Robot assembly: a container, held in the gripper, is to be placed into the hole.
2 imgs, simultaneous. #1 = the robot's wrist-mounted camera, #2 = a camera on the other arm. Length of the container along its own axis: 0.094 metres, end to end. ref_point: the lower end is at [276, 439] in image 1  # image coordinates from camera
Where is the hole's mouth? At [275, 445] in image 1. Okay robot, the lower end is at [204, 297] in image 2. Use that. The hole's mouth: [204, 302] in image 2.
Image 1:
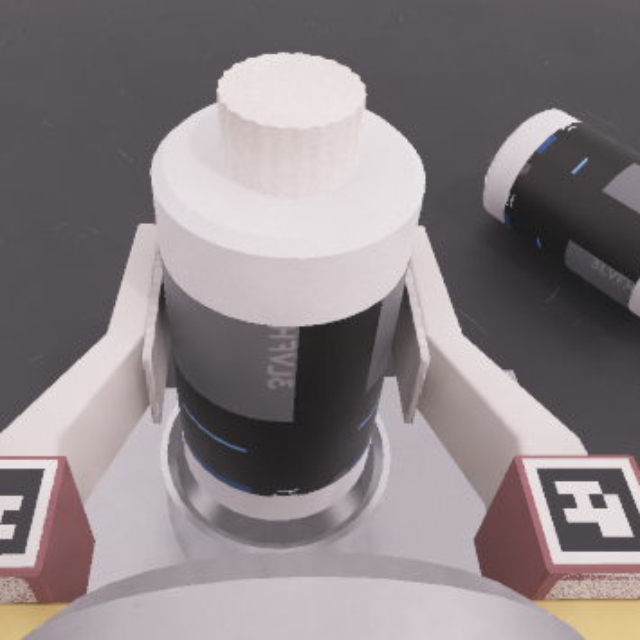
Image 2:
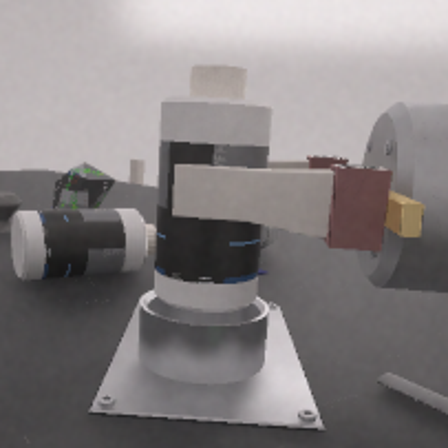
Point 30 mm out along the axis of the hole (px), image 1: [279, 368]
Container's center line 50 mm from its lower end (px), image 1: [282, 294]
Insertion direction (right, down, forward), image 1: [-0.02, 0.70, 0.71]
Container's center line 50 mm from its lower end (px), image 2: [212, 180]
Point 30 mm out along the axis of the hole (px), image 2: [208, 235]
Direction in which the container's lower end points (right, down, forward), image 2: [-0.05, 0.97, 0.24]
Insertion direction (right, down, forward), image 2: [-0.05, 0.97, 0.24]
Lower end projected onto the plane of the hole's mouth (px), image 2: [204, 302]
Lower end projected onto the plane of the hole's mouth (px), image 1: [275, 445]
